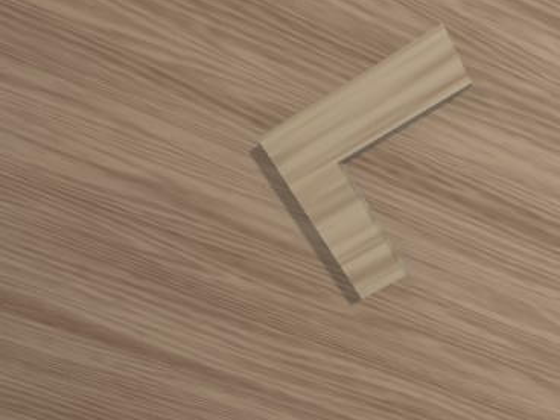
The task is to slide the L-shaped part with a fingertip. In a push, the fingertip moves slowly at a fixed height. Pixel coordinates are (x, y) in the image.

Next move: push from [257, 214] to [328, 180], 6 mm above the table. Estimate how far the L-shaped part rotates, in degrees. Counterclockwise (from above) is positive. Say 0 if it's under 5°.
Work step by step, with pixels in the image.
In the image, it goes mostly right.
The center of mass is at [360, 161].
The push's line passes through the center of mass.
Pushing right, through the center of mass, slides it with almost no turn.
Answer: 0
